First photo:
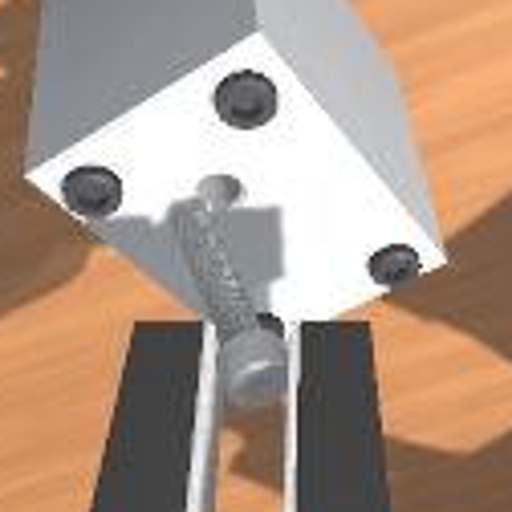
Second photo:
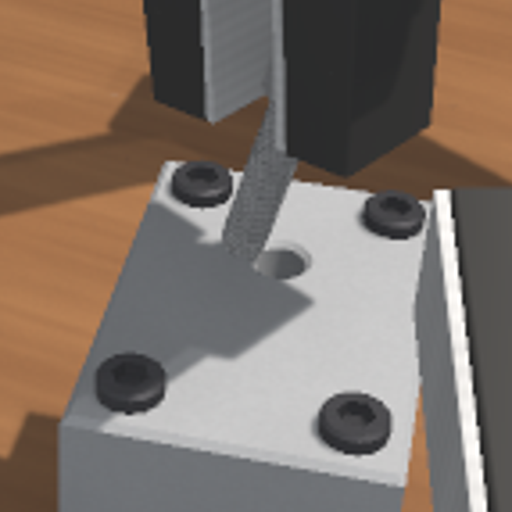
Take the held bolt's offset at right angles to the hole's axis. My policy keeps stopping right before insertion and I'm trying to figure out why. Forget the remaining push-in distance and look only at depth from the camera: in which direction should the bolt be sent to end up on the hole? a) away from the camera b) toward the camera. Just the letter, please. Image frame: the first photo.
b
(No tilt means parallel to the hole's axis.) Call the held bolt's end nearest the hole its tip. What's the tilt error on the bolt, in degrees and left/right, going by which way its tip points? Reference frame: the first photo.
14° left
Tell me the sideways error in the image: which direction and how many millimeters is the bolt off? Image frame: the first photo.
Left, 3.6 mm
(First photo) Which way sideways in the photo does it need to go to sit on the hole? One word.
right
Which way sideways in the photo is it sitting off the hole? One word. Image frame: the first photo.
left
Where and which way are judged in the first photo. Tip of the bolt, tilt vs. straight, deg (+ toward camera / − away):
-2°
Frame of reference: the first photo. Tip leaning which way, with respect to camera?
Away from the camera.
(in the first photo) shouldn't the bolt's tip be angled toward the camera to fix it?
yes
